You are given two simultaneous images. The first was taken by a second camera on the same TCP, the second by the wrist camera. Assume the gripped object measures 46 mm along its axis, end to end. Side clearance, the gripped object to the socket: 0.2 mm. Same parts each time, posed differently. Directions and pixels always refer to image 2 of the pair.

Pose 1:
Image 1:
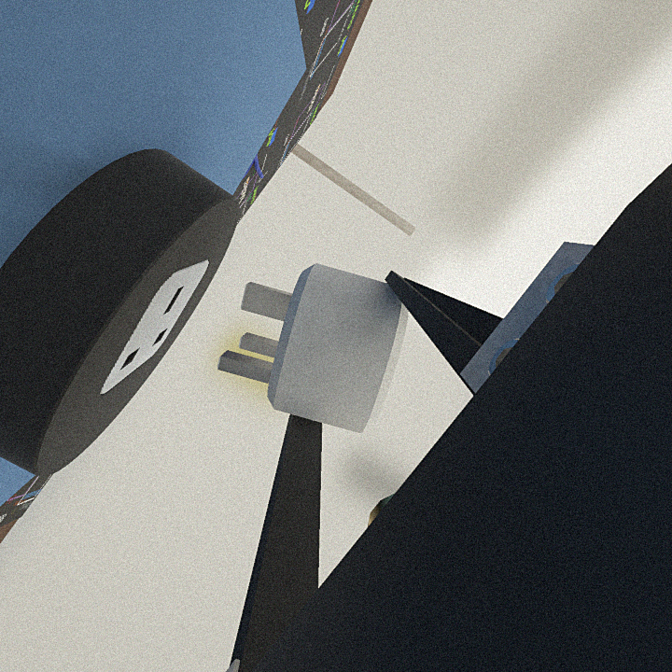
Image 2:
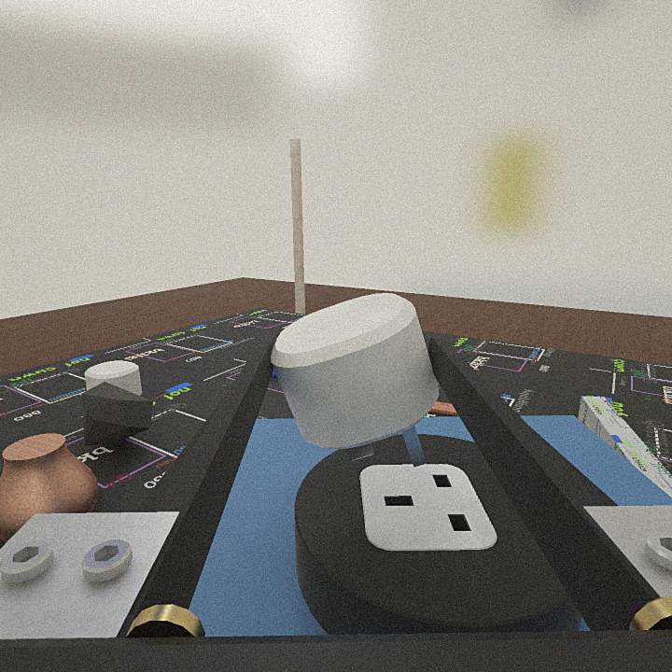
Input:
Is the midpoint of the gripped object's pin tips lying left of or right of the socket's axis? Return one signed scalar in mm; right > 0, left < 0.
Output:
-12.7
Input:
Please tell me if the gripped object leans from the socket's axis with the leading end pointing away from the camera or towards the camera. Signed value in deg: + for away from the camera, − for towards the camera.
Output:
+7.3
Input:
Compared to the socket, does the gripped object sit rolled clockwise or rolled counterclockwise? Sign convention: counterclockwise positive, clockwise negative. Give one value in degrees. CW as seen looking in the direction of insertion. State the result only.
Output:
0.0

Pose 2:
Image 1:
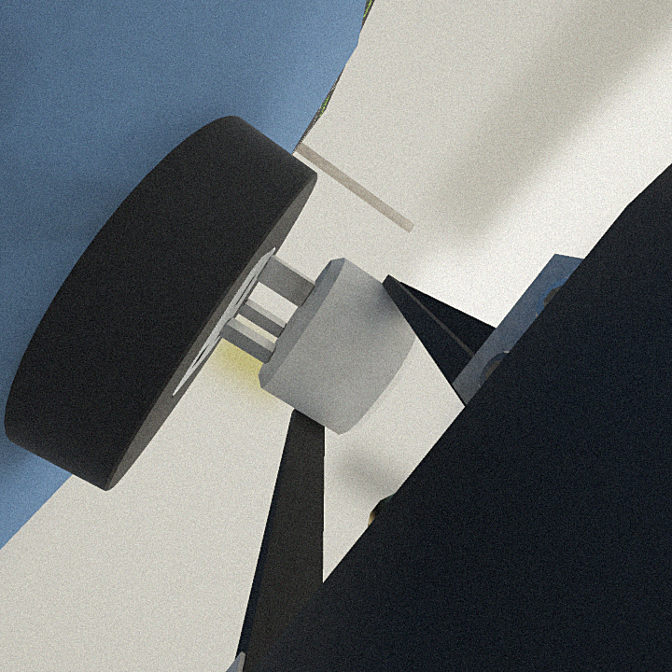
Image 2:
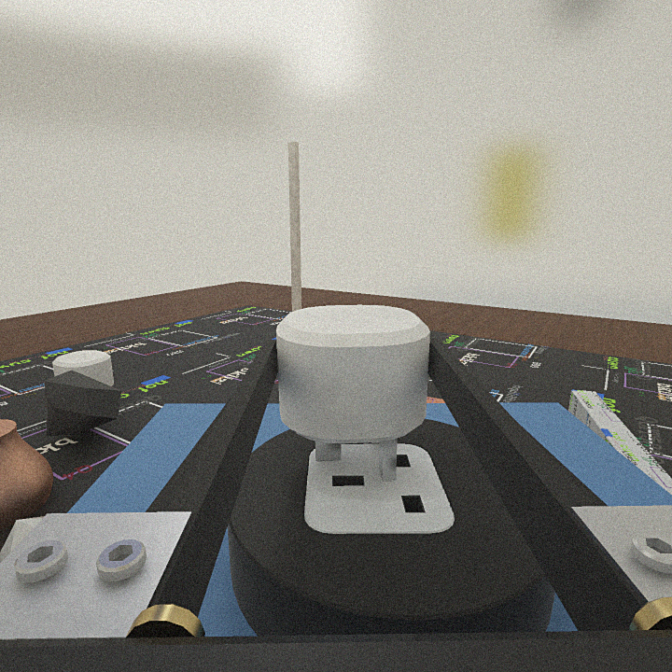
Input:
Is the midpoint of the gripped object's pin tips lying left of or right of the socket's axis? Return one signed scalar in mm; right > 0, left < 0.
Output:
-6.9
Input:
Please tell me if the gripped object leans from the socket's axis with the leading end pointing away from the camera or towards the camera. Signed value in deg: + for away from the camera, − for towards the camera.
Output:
+0.8
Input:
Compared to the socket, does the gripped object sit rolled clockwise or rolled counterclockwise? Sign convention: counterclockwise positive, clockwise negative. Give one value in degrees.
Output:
+3.2
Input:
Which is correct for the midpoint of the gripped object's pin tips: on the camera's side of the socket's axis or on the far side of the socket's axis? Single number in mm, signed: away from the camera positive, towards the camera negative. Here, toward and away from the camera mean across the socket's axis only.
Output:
+12.0
